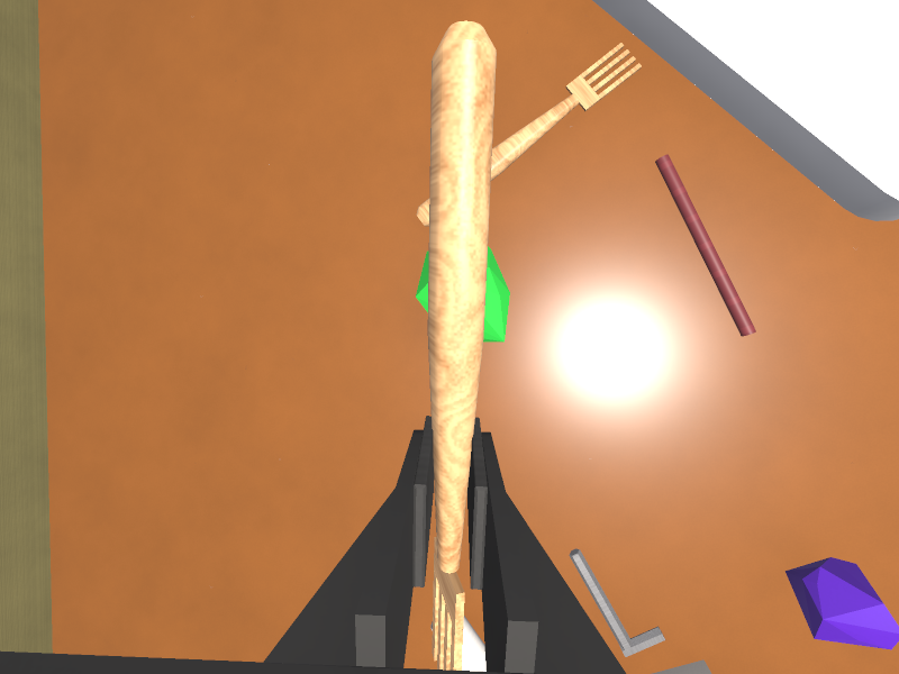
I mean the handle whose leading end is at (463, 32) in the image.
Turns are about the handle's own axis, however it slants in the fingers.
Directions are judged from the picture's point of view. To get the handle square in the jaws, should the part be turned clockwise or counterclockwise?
Counterclockwise
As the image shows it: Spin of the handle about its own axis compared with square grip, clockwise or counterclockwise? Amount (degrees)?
Clockwise, 18°
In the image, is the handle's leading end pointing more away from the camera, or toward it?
Away
